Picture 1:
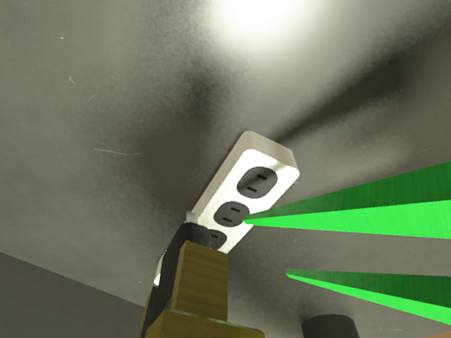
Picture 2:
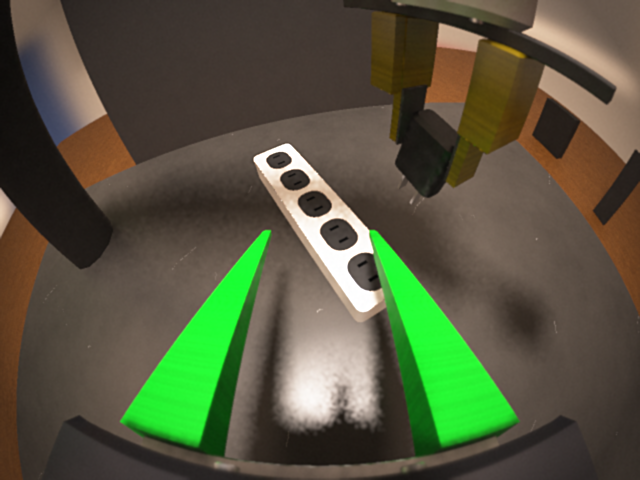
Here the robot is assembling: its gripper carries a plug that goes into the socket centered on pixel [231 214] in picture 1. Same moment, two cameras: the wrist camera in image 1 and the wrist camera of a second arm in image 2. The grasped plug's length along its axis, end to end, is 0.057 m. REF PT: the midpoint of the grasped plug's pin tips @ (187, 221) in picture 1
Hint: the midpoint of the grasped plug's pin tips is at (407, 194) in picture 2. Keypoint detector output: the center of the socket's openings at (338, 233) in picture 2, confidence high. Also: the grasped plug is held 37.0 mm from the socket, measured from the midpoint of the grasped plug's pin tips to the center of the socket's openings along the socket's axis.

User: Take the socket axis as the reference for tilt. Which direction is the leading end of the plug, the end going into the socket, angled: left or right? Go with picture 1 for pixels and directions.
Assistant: left

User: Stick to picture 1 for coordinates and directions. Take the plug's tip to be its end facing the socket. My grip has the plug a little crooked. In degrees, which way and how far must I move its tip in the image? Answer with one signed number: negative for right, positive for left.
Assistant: -5°

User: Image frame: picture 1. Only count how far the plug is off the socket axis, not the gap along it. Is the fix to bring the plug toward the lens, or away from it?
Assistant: Away from the lens, 34.3 mm.

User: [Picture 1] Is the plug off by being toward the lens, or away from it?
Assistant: Toward the lens, 34.3 mm.

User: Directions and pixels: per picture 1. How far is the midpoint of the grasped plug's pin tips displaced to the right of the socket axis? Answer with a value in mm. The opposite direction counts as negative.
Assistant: -27.4

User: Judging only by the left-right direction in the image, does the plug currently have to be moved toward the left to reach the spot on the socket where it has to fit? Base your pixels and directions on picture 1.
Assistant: No

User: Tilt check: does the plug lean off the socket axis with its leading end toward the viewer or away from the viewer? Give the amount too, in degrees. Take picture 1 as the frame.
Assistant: 11 deg away

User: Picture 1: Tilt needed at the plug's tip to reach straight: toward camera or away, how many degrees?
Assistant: Toward, 11°

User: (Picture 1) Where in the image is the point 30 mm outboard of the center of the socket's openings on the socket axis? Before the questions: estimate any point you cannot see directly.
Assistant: (231, 249)

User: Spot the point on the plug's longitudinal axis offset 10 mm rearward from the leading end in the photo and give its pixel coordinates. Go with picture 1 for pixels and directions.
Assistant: (186, 233)

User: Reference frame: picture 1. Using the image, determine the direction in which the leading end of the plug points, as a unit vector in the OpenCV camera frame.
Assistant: [-0.09, -0.47, 0.88]

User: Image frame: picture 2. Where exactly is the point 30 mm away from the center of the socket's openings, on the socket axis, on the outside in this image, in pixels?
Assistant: (338, 205)

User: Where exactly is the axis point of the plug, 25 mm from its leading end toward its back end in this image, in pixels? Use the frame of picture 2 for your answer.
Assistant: (420, 168)

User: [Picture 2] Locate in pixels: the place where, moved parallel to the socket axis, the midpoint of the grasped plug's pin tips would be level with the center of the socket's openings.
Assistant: (398, 230)

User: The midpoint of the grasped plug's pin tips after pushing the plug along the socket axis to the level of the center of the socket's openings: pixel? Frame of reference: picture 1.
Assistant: (194, 177)

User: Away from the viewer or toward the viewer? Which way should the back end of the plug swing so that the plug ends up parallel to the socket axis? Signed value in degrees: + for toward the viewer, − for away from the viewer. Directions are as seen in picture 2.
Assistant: -9

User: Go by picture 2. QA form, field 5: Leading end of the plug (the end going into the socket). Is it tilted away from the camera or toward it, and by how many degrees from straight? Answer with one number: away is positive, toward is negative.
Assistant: 9°
